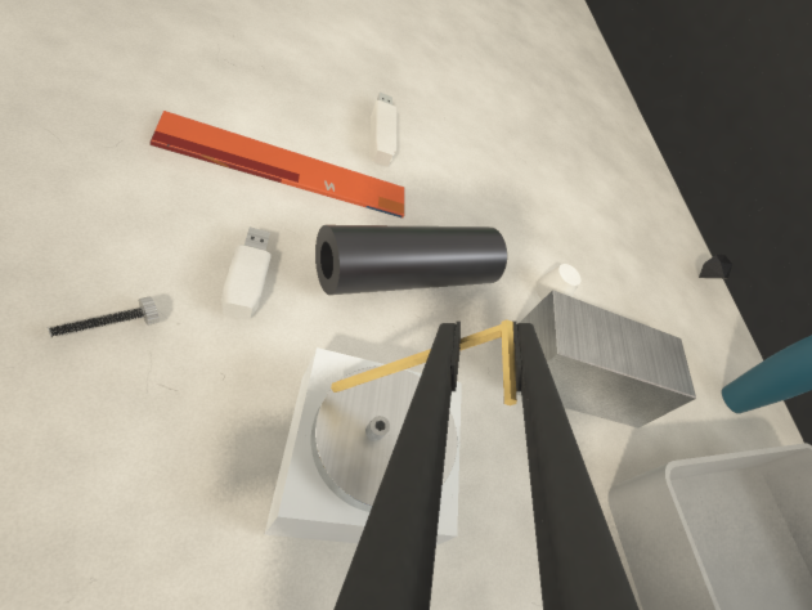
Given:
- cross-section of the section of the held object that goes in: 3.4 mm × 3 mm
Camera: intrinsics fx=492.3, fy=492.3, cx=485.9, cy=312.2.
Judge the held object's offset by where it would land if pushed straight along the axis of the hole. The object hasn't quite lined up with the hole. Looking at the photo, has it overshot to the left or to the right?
It has overshot to the left.
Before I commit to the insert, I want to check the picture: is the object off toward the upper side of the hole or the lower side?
It's off toward the upper side in the picture.
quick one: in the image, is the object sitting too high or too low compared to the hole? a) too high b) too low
a
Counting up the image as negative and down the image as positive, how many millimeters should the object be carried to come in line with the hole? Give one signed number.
+9 mm
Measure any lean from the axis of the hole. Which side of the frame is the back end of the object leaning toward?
Right
